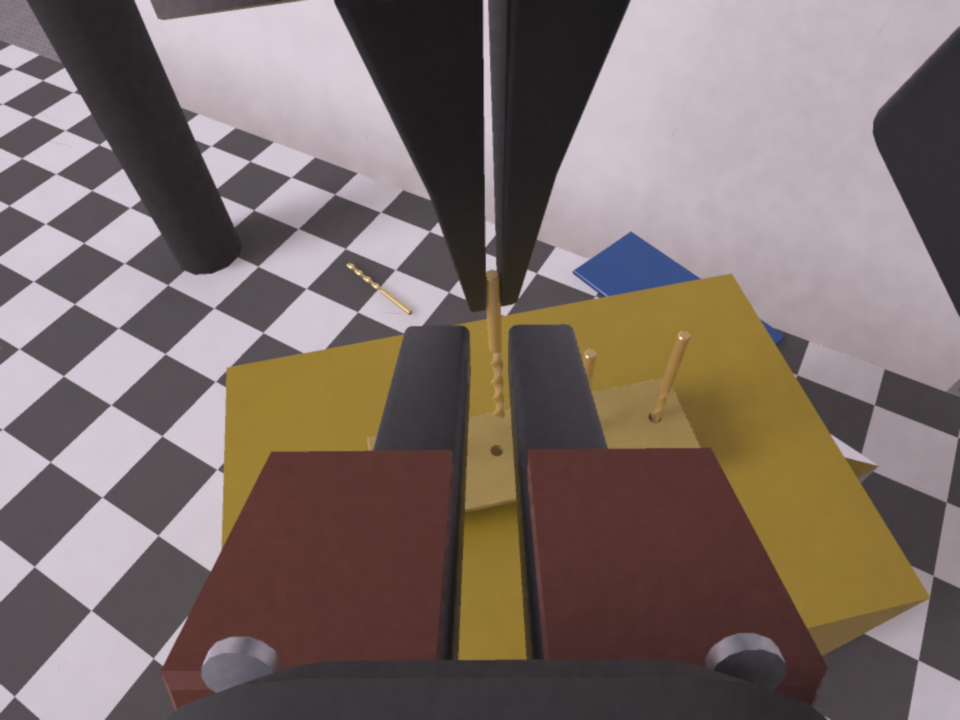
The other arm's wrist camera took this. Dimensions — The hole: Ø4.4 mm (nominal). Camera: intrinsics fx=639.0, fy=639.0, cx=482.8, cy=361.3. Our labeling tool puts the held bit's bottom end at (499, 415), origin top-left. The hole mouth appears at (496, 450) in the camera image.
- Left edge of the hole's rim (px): (490, 450)
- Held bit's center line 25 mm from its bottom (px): (496, 367)
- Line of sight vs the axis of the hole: 28°
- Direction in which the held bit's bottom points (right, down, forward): [0.05, 0.57, 0.82]
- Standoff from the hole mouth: 0.0282 m
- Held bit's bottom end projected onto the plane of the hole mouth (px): (500, 458)
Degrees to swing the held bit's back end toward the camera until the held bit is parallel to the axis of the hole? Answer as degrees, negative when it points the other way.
-1
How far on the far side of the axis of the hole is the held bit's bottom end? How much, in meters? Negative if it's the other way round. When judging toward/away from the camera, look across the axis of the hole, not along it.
-0.0031
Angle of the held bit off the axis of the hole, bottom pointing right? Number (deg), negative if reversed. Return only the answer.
1
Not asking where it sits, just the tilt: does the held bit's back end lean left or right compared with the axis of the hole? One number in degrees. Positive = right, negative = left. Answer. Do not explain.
-1
